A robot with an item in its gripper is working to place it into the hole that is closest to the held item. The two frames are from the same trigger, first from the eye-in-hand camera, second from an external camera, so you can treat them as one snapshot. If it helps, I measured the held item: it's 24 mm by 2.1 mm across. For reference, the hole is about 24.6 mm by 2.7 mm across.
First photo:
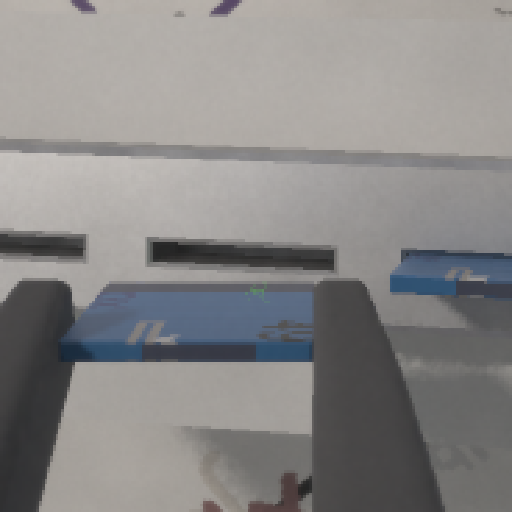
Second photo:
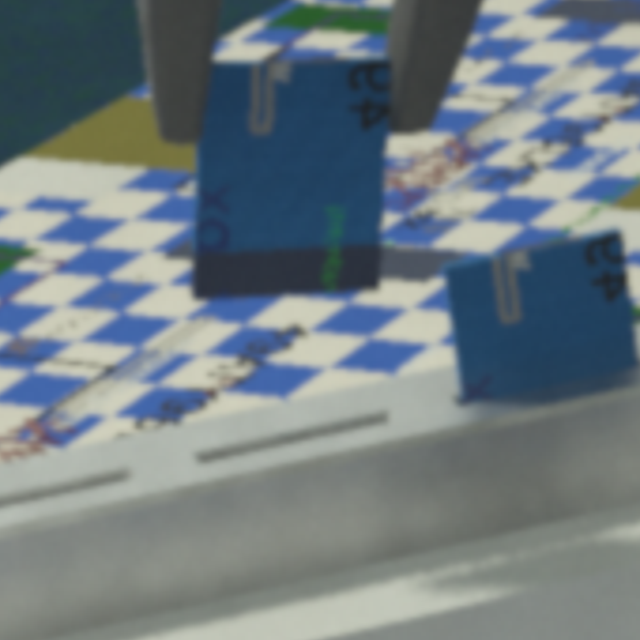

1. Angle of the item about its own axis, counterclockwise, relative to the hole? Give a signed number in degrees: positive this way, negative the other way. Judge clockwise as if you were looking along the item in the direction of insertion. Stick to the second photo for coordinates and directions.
+1.5
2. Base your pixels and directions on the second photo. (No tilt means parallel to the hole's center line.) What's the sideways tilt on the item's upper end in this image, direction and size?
Right, 10.2°
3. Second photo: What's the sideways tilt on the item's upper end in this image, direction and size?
Right, 10.2°
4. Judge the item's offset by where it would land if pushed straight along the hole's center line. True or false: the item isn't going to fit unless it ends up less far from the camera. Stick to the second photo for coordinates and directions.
False
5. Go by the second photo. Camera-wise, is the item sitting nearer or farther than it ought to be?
nearer
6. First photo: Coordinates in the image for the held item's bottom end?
(211, 290)
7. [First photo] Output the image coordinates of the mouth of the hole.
(240, 256)
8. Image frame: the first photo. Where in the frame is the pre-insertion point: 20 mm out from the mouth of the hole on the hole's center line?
(202, 275)
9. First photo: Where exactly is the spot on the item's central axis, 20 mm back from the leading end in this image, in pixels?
(197, 325)
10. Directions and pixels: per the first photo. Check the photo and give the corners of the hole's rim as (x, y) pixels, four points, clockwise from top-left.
(150, 241), (333, 250), (332, 271), (150, 262)
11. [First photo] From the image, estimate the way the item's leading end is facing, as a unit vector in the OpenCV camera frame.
[0.00, -0.17, 0.99]
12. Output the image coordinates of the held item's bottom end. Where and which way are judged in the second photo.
(285, 293)
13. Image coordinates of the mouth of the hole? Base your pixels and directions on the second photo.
(295, 436)
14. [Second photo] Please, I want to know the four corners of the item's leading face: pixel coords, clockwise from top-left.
(190, 295), (376, 285), (379, 291), (193, 302)
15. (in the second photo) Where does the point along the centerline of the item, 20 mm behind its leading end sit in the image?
(292, 148)
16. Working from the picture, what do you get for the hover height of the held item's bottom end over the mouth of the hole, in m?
0.0206
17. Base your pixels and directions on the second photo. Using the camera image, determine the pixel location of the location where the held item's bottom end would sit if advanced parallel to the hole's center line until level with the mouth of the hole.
(307, 439)
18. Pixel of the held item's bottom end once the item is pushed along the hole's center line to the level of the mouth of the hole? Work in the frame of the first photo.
(250, 269)
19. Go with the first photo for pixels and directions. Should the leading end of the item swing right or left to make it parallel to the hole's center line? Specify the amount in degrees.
9.9° right
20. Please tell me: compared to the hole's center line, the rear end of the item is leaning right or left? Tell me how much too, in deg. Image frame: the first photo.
9.9° right
